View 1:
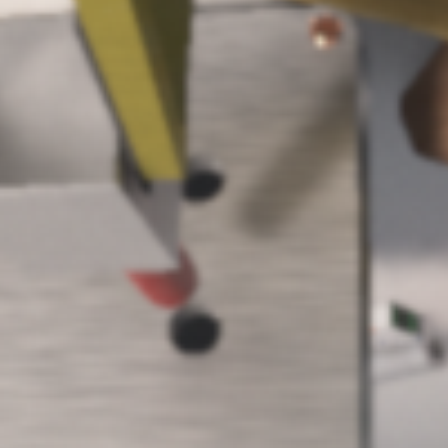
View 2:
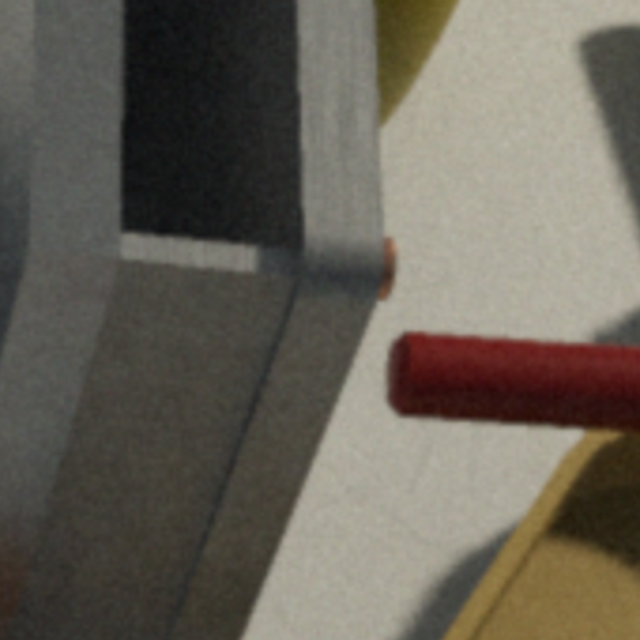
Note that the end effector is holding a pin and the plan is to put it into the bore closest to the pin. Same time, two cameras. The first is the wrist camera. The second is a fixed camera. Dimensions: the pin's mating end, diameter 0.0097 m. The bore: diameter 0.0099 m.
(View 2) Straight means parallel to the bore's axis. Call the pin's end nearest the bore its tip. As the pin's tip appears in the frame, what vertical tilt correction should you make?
Tip tilted up
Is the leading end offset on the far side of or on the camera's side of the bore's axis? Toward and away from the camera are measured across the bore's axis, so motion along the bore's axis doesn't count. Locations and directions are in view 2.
far side
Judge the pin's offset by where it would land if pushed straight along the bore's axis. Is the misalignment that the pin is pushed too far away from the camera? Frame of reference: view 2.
Yes
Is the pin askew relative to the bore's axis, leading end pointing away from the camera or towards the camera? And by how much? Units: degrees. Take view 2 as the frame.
2.4° away
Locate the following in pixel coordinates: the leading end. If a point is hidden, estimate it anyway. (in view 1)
(171, 281)
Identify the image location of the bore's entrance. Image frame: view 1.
(195, 329)
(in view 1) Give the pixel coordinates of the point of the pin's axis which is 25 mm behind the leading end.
(139, 241)
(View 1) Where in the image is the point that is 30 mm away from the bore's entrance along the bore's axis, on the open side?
(162, 280)
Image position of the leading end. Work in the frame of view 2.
(391, 373)
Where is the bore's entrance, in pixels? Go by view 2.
(263, 349)
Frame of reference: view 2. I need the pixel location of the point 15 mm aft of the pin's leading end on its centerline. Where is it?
(525, 382)
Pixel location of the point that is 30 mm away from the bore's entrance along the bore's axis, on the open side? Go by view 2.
(531, 376)
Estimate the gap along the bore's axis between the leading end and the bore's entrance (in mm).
15.3
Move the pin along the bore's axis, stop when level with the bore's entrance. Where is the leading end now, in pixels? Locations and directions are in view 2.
(255, 359)
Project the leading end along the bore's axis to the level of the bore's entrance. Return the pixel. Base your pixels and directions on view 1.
(187, 306)
